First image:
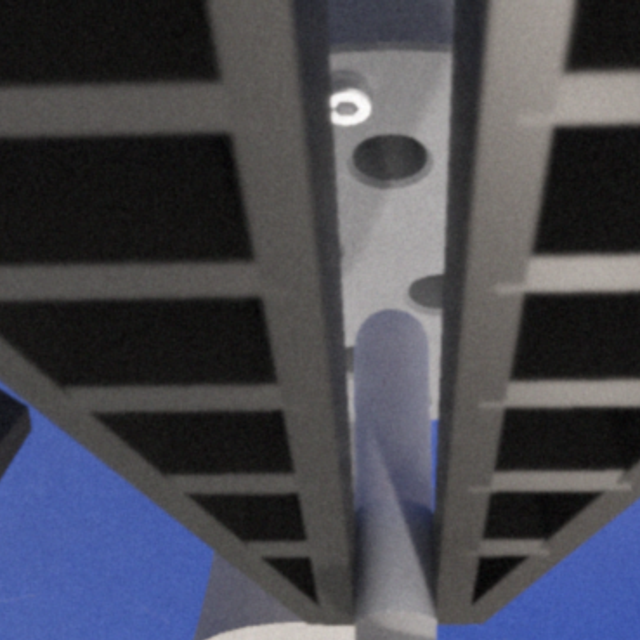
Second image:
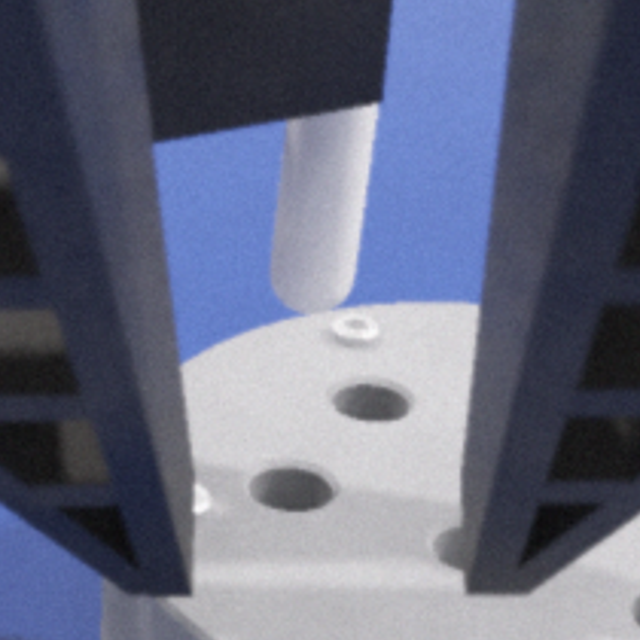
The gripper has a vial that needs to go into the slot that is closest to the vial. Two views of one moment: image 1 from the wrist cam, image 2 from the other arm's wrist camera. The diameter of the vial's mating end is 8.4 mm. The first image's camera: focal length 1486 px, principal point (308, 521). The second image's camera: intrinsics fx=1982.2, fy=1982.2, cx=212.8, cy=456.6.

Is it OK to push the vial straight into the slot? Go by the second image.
Yes. It's lined up and straight, so slide it straight in.
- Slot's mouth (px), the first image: (390, 162)
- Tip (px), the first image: (390, 314)
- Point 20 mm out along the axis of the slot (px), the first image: (390, 304)
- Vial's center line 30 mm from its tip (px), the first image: (394, 560)
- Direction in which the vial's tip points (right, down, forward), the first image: [0.01, -0.93, 0.38]
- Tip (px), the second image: (307, 308)
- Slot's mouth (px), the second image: (291, 484)
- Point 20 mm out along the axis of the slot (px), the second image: (305, 320)
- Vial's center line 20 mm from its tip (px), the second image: (330, 124)
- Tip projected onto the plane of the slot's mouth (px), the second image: (291, 484)
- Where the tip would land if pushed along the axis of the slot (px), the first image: (389, 162)
